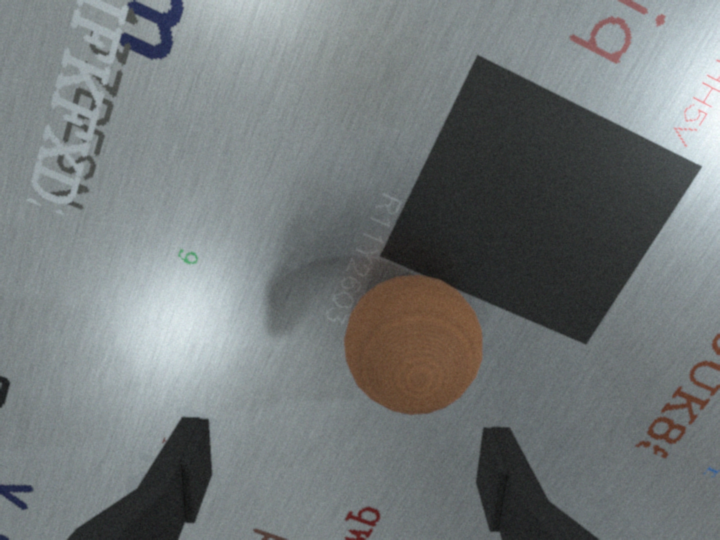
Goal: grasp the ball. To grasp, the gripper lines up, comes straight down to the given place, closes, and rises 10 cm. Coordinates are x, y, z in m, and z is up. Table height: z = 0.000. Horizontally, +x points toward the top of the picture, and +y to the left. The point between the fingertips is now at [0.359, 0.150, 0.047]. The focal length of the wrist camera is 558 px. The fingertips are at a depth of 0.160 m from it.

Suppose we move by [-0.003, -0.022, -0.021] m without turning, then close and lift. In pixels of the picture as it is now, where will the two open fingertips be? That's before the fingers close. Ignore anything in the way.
[294, 413] and [531, 420]

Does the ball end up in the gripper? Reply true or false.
false

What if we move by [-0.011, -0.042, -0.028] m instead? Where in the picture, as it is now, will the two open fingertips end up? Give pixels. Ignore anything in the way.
[357, 420] and [582, 427]

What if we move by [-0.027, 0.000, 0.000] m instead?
[219, 521] and [472, 528]
